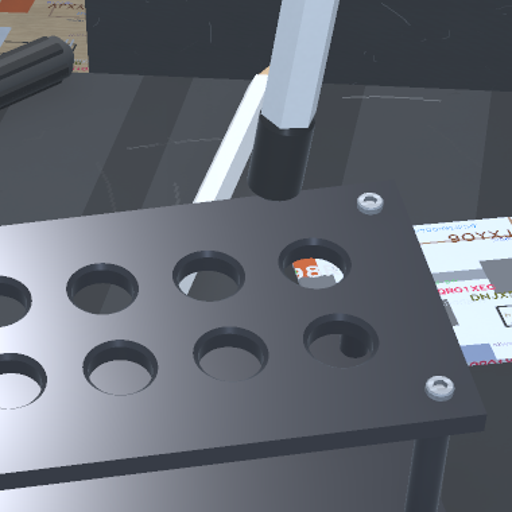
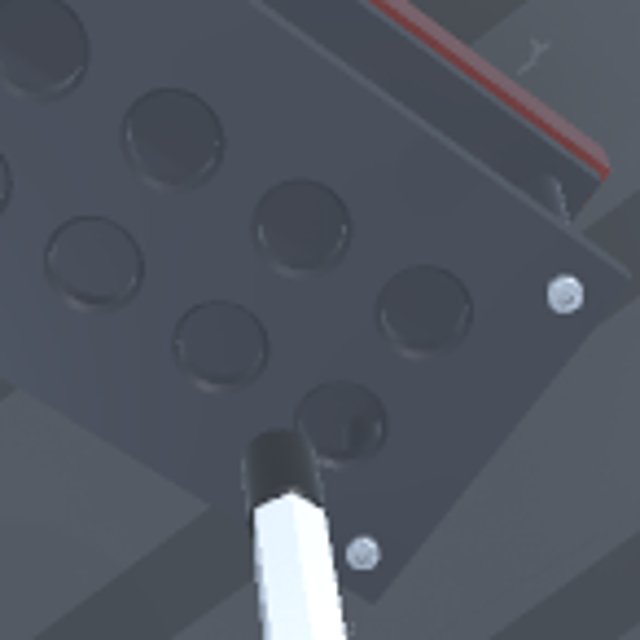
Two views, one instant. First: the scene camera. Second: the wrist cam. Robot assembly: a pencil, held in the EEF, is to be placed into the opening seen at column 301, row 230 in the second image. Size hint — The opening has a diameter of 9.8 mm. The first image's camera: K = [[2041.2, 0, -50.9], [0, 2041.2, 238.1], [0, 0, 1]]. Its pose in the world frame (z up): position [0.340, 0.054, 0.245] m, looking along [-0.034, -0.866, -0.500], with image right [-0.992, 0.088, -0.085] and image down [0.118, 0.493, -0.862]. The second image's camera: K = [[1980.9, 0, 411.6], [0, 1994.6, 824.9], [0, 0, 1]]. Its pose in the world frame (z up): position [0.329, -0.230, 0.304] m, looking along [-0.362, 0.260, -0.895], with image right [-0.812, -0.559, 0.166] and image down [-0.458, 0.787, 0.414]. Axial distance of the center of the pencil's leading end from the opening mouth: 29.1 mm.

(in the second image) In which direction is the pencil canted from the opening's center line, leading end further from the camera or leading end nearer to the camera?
nearer
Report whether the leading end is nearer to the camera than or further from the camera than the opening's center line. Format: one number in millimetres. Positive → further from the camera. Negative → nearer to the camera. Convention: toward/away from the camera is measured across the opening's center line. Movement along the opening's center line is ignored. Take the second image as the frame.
13.8
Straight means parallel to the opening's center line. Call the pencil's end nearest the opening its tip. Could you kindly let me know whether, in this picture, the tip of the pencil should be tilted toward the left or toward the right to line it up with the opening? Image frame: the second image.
The tip should be tilted toward the right.
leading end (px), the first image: (273,188)
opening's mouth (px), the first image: (208,275)
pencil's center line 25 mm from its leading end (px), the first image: (301,48)
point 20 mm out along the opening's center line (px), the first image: (212,182)
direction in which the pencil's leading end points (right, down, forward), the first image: [-0.04, 0.74, 0.68]
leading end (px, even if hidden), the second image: (278,458)
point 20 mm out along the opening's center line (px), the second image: (298,297)
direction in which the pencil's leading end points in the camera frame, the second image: [-0.12, -0.63, 0.77]
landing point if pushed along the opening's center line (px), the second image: (285,346)
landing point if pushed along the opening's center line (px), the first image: (264,328)
